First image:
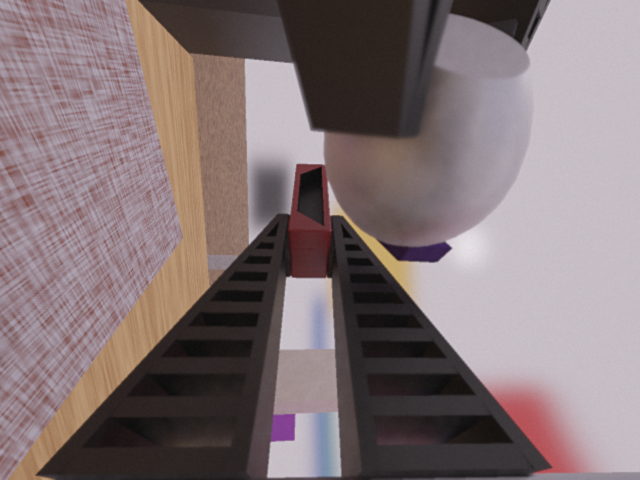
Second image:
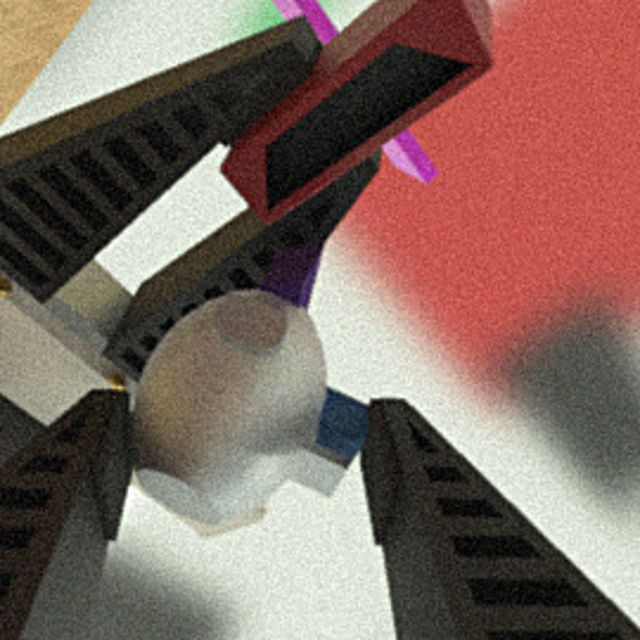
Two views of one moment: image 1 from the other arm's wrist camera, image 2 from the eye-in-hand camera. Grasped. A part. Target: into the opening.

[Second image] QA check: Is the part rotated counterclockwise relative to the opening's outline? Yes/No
Yes
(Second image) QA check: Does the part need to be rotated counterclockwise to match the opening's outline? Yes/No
No
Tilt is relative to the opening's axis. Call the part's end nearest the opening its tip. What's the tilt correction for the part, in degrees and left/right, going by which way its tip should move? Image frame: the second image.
10° left
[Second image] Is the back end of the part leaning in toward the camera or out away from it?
away
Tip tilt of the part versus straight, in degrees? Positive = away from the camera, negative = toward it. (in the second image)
-14°
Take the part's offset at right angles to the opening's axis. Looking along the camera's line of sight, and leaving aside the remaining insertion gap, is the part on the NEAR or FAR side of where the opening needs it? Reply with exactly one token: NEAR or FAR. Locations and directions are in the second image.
FAR
